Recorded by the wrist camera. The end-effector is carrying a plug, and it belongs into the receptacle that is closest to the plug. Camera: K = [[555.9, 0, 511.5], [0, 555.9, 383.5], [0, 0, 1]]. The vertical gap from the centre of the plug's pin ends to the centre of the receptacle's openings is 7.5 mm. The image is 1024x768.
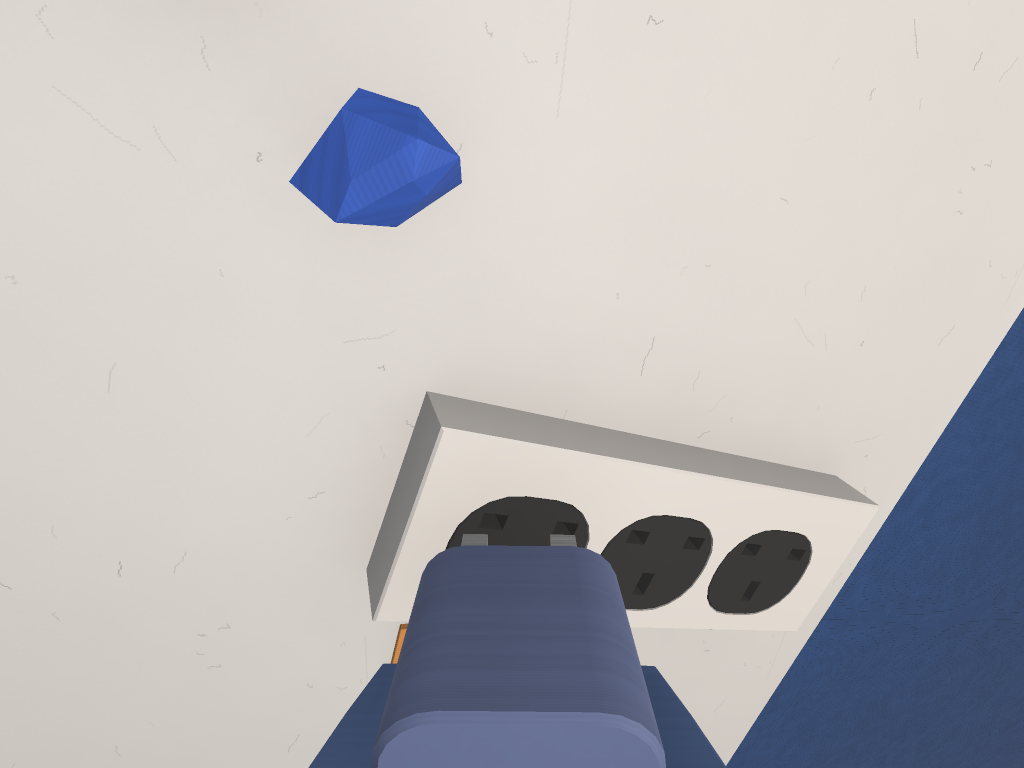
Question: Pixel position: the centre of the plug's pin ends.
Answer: [518, 572]
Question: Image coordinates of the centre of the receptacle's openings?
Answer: [518, 553]
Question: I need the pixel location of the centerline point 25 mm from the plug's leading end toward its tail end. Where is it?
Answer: [518, 642]
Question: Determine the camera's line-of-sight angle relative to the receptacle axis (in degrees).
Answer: 46
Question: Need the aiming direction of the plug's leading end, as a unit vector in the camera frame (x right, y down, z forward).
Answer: [0.01, -0.28, 0.96]
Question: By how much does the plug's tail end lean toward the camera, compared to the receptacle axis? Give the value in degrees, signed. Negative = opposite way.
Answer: 16
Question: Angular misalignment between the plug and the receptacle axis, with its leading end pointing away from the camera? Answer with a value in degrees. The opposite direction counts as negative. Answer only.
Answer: 16
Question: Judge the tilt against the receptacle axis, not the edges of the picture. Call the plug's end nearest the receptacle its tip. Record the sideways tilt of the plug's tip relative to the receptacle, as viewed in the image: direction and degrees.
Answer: Right, 14°
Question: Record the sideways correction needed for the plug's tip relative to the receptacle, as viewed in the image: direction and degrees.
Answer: Left, 14°
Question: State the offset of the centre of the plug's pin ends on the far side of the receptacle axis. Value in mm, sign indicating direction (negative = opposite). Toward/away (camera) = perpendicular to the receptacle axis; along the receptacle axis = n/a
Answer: -2
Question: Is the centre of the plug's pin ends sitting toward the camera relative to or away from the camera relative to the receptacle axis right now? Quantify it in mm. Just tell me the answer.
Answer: 2 mm toward
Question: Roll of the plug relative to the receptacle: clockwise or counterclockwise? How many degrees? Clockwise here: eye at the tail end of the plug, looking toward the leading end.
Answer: 20° counterclockwise
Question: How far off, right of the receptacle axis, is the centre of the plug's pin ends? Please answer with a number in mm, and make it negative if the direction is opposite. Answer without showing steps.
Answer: -2
